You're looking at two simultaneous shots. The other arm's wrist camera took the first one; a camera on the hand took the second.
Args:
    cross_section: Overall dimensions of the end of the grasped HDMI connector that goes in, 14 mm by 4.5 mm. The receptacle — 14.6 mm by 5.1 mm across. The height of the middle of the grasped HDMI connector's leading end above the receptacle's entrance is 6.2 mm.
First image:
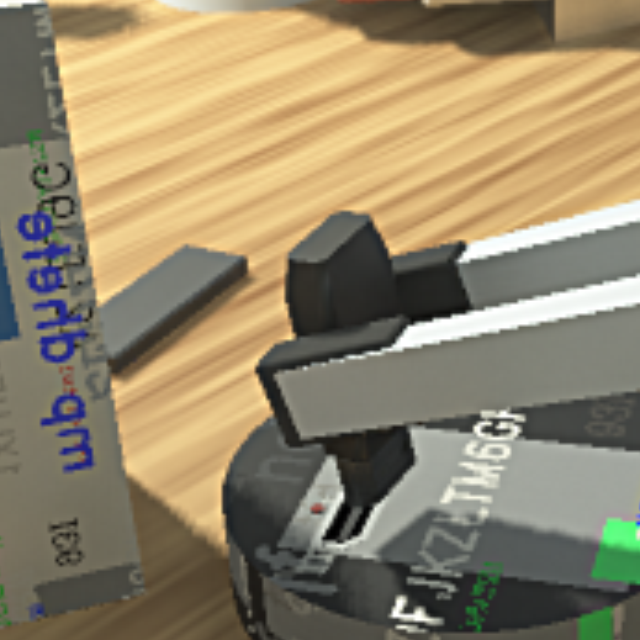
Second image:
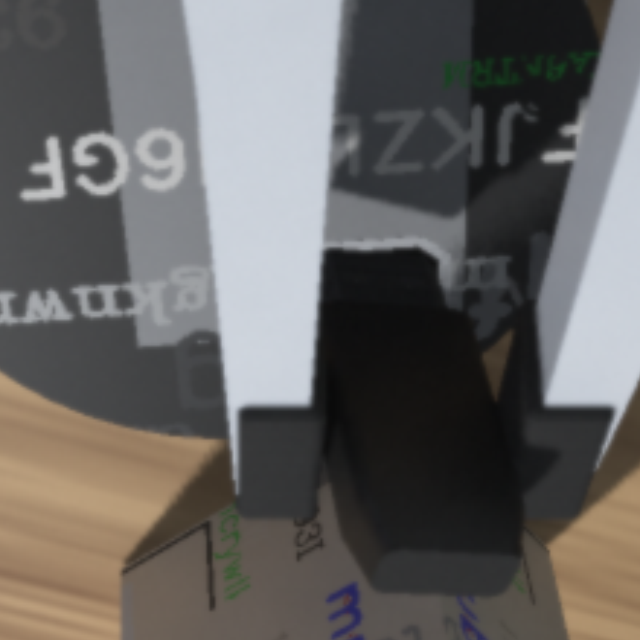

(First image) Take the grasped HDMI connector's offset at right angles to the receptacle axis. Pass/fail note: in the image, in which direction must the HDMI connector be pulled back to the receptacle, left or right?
Left
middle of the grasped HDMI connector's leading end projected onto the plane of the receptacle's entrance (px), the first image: (388,516)
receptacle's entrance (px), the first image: (352,514)
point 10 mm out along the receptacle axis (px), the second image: (379,329)
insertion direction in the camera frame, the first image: [0.03, 0.83, 0.56]
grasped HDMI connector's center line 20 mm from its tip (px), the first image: (358,362)
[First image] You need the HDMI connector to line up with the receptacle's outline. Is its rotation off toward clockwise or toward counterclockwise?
It's off toward clockwise.
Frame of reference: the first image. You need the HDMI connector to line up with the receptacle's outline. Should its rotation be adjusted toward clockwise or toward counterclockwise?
It should be adjusted toward counterclockwise.
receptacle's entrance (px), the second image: (370,269)
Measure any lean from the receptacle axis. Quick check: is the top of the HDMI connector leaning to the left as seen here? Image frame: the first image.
Yes.
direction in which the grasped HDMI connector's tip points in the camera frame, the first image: [0.17, 0.79, 0.58]
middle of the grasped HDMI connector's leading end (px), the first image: (386,480)
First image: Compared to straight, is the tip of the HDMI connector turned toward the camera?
No
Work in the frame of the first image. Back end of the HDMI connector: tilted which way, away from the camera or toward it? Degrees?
Toward the camera, 2°
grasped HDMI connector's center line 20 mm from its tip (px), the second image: (406,413)
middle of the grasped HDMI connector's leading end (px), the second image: (370,265)
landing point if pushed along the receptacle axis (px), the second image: (364,229)
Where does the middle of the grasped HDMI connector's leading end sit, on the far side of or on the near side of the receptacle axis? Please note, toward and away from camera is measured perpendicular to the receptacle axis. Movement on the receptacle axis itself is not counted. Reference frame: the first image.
near side
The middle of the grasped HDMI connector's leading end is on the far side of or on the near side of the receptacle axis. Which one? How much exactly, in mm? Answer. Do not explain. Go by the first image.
1.1 mm to the near side
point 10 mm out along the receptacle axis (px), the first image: (348,456)
